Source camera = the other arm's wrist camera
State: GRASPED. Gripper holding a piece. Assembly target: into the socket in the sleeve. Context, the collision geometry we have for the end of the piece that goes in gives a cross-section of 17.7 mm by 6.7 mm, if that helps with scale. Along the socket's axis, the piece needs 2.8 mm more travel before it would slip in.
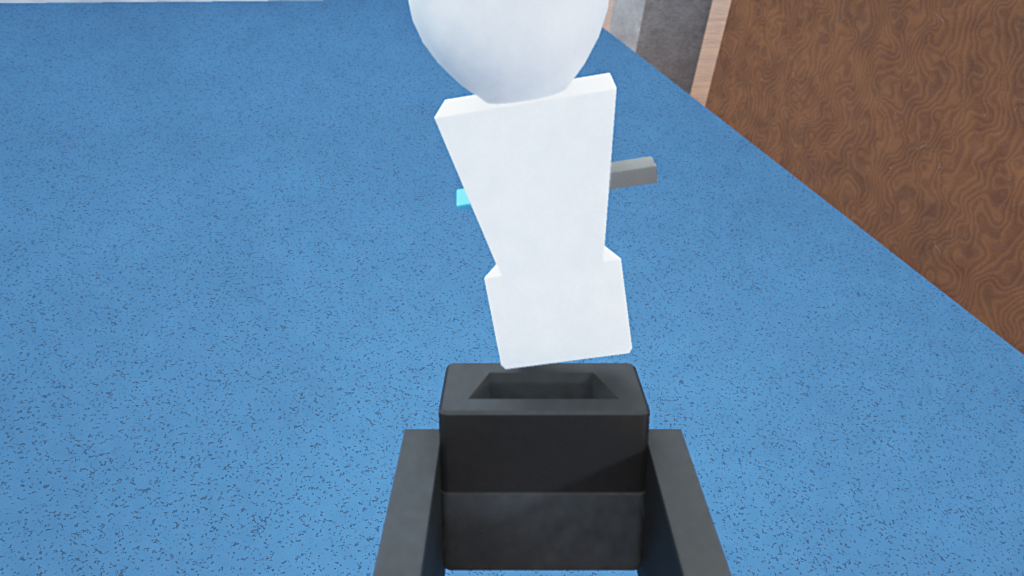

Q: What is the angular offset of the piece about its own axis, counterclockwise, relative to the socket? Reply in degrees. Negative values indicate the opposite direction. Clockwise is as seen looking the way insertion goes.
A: -3
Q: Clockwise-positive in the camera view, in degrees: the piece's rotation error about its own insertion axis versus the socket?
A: 3°
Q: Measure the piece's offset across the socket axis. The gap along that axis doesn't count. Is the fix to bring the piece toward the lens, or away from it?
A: Toward the lens, 5.7 mm.
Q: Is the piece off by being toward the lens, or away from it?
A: Away from the lens, 5.7 mm.
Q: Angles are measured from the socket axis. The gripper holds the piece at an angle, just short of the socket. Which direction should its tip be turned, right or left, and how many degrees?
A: Left, 9 degrees
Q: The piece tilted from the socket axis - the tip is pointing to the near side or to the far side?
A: Far side
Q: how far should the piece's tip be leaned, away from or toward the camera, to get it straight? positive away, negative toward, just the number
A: -4°
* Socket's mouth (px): (542, 385)
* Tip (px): (566, 350)
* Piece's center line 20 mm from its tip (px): (544, 214)
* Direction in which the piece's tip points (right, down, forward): [0.17, 0.91, 0.38]
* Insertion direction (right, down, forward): [0.00, 0.95, 0.33]
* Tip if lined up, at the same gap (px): (542, 366)
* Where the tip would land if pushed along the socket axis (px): (566, 368)
